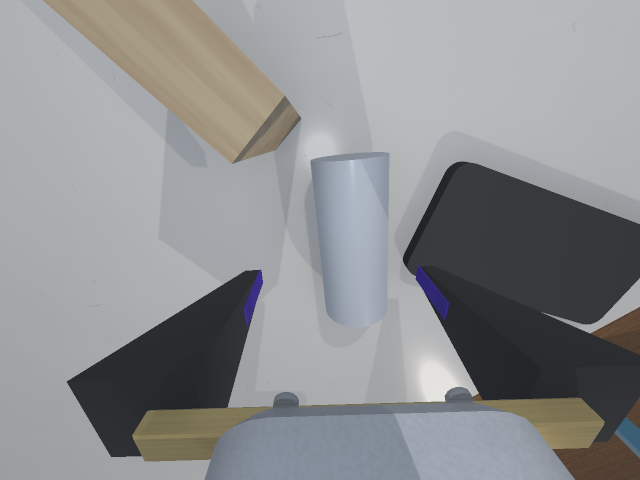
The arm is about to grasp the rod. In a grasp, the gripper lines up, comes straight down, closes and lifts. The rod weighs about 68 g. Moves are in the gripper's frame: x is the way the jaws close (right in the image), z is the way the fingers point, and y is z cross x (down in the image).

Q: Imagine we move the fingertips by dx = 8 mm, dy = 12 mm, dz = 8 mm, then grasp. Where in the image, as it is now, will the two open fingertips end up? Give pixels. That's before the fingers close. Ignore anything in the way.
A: [282, 287] and [422, 284]

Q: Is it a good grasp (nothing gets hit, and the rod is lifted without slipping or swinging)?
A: Yes
